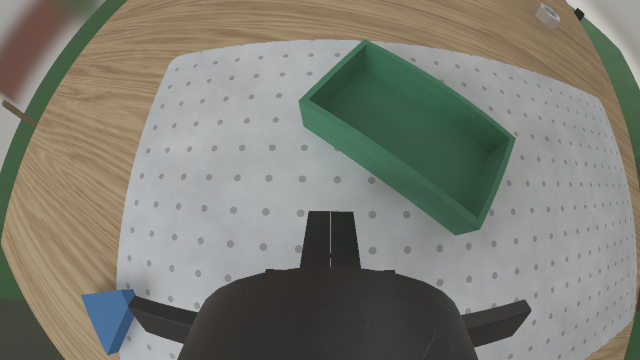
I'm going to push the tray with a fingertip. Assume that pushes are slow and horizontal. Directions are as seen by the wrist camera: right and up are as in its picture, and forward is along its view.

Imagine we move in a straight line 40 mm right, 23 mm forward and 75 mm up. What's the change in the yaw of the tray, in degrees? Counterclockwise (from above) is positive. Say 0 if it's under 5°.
-34

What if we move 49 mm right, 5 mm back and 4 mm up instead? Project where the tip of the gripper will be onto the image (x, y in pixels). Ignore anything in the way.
(429, 212)
